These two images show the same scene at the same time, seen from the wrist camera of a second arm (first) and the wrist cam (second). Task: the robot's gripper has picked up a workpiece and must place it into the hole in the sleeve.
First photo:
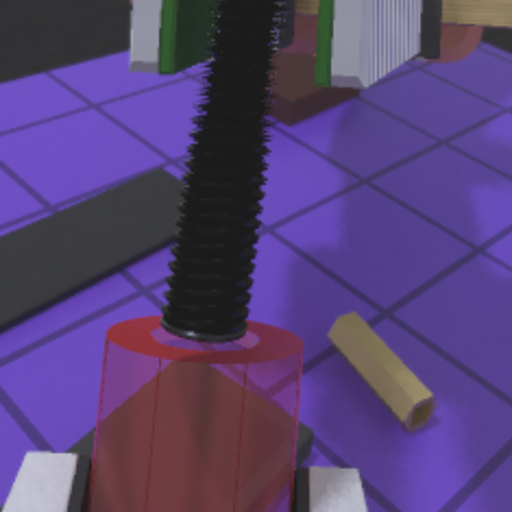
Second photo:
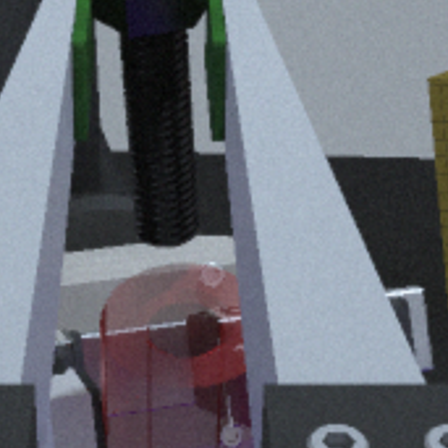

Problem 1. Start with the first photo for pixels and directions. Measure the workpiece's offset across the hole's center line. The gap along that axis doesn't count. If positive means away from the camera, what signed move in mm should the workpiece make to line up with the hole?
+16 mm
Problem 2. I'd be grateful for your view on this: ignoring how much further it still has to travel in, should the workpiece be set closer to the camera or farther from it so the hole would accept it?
farther
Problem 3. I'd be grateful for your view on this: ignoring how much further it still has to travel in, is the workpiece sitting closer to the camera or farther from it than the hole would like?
closer
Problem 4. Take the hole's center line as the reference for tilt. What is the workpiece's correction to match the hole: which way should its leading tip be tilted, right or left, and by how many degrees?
Right, 3 degrees
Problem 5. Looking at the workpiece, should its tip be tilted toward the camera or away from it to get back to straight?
toward
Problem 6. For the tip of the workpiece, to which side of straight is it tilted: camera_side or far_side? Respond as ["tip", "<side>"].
["tip", "far_side"]
